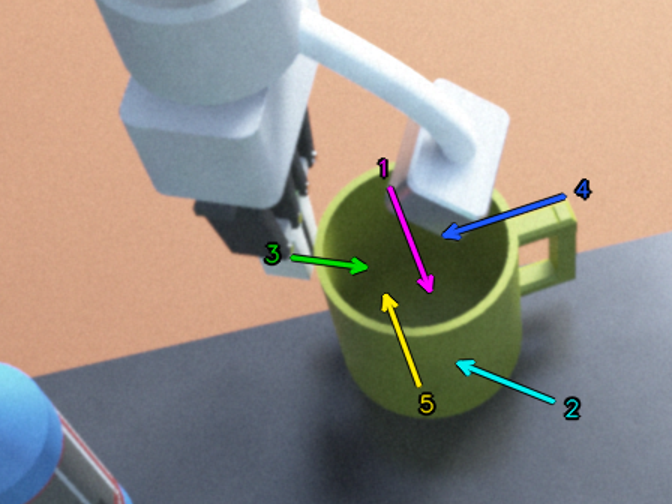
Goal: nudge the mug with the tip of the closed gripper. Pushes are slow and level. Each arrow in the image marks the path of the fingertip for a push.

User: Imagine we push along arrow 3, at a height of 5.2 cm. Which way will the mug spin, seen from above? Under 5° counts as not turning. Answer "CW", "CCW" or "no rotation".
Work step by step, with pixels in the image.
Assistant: The push goes from (292, 257) to (364, 267).
In the image, it goes mostly right.
The center of mass is at (438, 296). Projected to the push's height, it's at (435, 277).
The push's line passes through the center of mass.
Pushing right, through the center of mass, slides it with almost no turn.
Answer: no rotation
